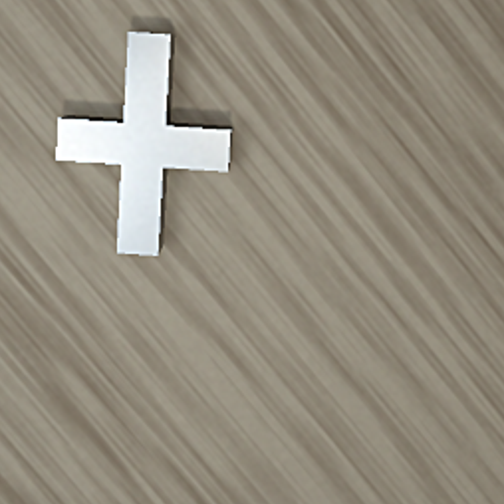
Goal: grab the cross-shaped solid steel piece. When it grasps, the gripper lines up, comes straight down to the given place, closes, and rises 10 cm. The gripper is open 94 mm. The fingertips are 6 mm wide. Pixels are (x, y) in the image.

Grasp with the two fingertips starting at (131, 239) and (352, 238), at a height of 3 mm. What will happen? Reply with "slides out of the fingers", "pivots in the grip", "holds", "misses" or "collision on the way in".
collision on the way in
